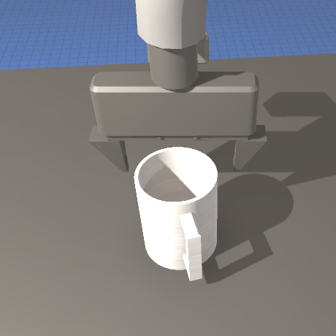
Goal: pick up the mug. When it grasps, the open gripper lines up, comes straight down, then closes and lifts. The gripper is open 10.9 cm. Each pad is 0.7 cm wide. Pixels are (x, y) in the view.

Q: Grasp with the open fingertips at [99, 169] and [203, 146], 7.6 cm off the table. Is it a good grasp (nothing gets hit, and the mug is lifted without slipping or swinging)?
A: No
